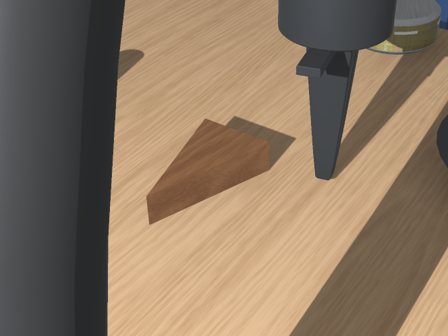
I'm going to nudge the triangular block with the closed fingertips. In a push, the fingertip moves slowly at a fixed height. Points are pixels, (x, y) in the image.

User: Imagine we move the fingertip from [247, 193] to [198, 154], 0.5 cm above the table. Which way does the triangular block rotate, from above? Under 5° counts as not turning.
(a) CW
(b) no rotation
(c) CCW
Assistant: c
